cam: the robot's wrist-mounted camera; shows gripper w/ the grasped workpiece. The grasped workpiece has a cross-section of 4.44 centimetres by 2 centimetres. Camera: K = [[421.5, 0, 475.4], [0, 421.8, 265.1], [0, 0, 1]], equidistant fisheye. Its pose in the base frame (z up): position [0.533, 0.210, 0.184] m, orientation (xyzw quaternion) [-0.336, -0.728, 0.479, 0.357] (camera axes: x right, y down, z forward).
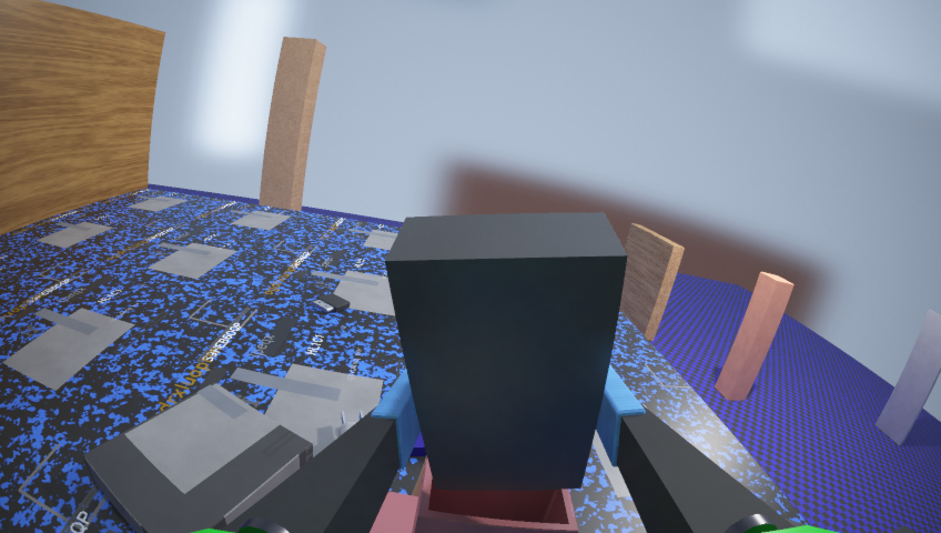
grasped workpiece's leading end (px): (508, 464)
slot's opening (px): (499, 495)
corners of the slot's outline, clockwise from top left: (433, 464), (559, 480), (569, 524), (428, 510)
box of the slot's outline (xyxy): [428, 464, 569, 524]
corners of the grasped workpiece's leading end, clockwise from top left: (442, 439), (574, 437), (580, 488), (435, 489)
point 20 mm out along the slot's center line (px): (514, 453)
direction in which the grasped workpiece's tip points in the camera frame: [0.05, 0.86, 0.50]
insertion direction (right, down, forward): [-0.20, 0.94, 0.29]
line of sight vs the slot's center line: 44°
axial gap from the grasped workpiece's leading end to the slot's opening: 12.6 mm
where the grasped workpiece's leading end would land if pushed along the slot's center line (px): (499, 490)
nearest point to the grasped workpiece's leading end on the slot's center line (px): (508, 470)
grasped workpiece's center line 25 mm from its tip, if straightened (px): (528, 403)
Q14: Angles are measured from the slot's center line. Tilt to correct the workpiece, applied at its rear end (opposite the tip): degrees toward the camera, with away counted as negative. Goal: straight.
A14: -17°
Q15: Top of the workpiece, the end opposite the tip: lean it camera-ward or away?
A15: Away
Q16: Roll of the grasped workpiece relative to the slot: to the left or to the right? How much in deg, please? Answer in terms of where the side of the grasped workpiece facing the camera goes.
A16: 2° left
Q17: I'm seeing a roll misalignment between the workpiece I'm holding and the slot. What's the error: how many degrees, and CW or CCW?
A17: 2° CW
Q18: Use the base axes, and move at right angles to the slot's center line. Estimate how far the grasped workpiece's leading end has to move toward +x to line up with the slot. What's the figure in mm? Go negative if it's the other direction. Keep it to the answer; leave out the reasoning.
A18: 2.3
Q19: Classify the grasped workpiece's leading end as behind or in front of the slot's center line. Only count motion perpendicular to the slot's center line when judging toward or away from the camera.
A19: behind
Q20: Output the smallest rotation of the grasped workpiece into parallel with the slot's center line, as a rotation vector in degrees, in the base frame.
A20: [-5, -19, 0]
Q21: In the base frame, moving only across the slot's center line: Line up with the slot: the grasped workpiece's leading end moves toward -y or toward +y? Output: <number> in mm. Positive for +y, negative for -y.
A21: 1.4
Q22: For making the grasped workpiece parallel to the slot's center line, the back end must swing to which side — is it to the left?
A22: no
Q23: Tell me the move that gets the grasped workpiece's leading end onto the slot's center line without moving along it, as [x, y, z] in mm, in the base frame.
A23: [2.3, 1.4, 0.0]
